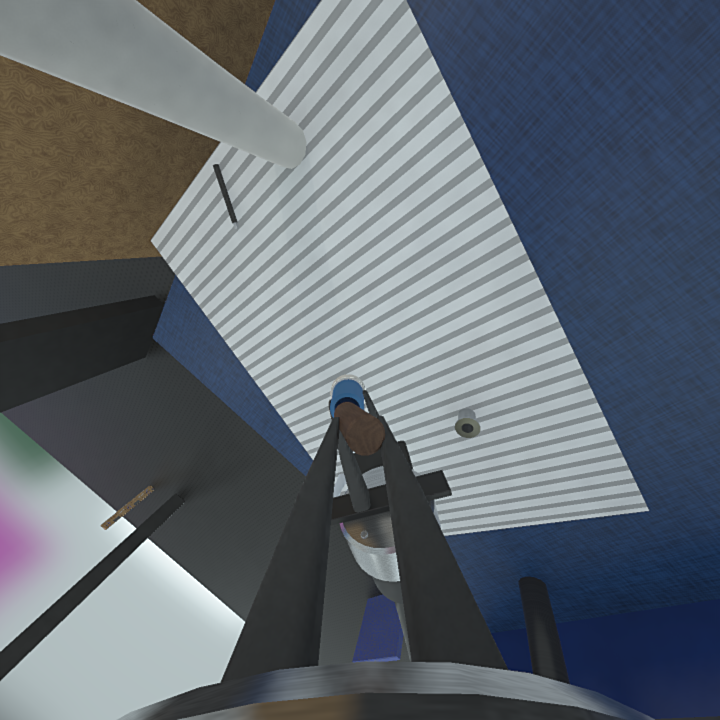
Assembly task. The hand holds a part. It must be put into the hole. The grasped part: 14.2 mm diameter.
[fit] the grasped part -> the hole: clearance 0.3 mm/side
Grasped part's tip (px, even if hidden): [346, 415]
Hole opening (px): [347, 408]
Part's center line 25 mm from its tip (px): [353, 422]
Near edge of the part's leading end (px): [346, 403]
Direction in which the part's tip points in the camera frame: [-0.18, 0.06, 0.98]
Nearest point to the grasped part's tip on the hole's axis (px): [346, 414]
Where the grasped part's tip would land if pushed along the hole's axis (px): [347, 409]
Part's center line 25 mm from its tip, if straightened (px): [345, 441]
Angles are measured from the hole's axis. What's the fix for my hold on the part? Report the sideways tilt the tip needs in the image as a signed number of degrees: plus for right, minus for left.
8°
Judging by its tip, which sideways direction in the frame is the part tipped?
Left
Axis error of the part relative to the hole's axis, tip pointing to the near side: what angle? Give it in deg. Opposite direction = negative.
-20
